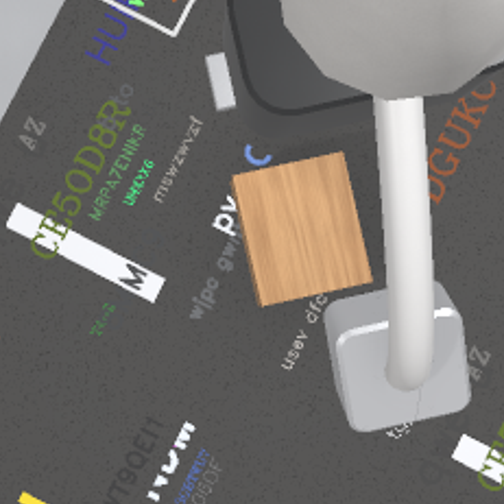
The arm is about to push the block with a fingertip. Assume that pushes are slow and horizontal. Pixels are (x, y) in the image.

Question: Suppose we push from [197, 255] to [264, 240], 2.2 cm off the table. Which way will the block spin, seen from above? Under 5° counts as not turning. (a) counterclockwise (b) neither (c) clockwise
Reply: b
